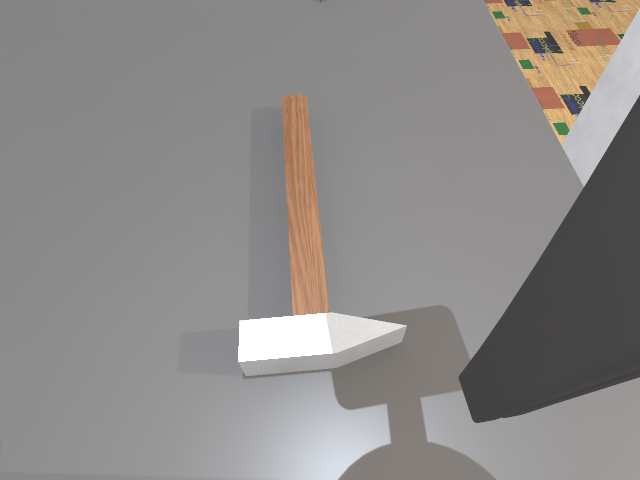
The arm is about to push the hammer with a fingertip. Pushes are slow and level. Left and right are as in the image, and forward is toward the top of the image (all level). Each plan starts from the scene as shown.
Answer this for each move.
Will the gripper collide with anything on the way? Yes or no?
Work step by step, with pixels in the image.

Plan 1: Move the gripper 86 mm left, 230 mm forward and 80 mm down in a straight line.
Path of the gripper's tip: (488, 395) to (258, 95)
Height above the table: 108 mm to 28 mm
Nothing is in the way.
Answer: No

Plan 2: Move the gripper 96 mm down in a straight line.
Path of the gripper's tip: (488, 395) to (421, 459)
Height above the table: 108 mm to 13 mm
Nothing is in the way.
Answer: No
